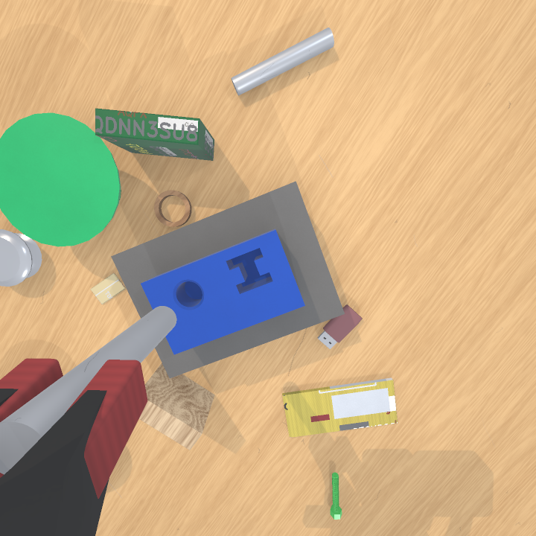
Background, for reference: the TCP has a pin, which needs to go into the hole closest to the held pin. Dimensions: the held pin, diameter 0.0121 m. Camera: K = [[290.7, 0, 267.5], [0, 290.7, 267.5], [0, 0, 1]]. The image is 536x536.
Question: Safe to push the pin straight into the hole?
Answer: Yes. It's lined up and straight, so push it straight in.
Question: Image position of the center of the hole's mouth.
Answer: (188, 294)
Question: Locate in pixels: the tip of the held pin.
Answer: (163, 318)
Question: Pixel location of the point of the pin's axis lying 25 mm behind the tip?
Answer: (137, 341)
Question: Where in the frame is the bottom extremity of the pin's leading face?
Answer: (163, 331)
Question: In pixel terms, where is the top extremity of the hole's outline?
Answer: (187, 281)
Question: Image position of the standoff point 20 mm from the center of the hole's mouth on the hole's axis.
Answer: (177, 304)
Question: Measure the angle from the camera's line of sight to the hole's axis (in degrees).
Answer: 21 degrees
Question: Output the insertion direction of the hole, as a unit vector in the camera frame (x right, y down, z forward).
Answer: [0.01, -0.16, 0.99]
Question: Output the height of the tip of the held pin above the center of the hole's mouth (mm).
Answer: 43.1 mm
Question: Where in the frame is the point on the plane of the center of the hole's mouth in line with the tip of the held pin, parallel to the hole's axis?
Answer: (189, 294)
